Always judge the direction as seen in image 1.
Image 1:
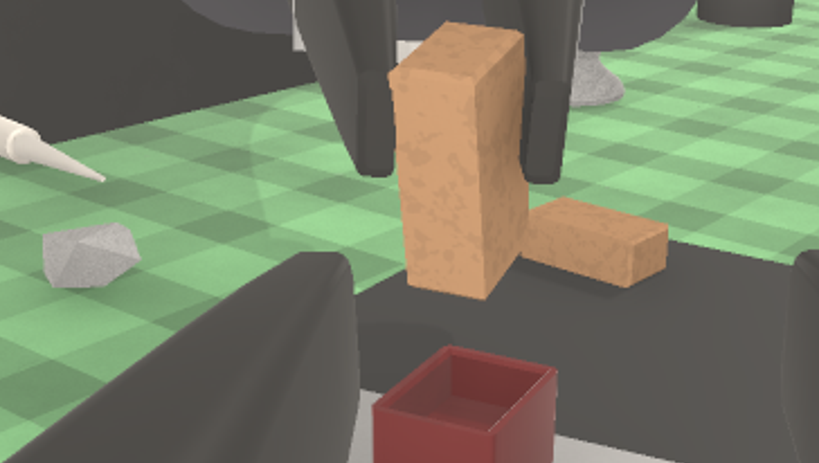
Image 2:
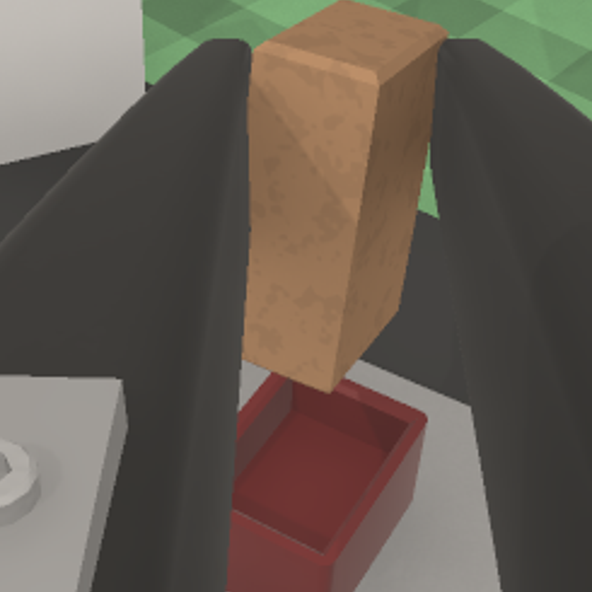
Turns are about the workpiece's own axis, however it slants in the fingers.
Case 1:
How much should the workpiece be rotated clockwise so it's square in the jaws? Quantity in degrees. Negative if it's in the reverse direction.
-26

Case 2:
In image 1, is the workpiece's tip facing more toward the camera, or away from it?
away

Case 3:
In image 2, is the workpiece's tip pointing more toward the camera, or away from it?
away
